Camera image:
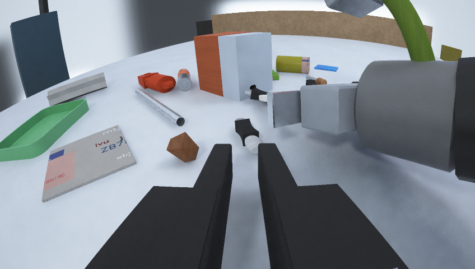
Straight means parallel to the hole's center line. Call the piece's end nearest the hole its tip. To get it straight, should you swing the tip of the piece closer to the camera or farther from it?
farther
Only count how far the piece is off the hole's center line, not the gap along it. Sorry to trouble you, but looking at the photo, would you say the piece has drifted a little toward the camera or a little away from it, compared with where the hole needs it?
toward
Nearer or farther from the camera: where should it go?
farther
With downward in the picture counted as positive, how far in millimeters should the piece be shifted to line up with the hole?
-5.7 mm
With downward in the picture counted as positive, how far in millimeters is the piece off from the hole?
+5.7 mm
